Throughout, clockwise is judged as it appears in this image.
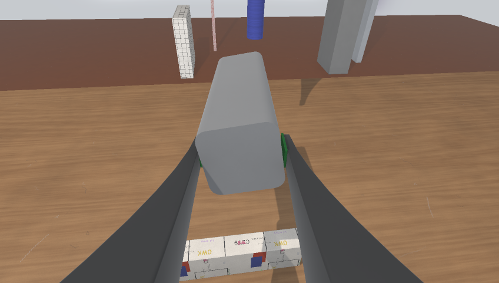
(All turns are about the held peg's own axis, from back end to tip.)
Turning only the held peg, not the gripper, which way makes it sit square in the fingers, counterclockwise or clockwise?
Clockwise
